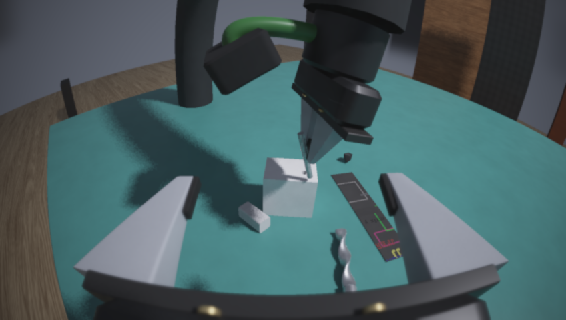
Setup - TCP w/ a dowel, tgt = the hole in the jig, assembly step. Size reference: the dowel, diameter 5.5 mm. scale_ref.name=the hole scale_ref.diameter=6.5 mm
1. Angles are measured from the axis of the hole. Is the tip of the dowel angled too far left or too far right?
Too far right
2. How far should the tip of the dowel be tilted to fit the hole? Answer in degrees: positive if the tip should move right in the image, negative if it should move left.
-15°
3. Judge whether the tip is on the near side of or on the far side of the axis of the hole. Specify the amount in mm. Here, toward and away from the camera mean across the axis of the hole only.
Near side, 12 mm
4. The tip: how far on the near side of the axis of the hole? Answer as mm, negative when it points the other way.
12
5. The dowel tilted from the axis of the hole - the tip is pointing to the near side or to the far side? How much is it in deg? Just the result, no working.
Far side, 4 degrees
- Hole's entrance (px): [304, 172]
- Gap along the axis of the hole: 5 mm
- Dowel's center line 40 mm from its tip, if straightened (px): [315, 137]
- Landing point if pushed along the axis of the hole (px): [309, 180]
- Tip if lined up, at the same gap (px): [304, 168]
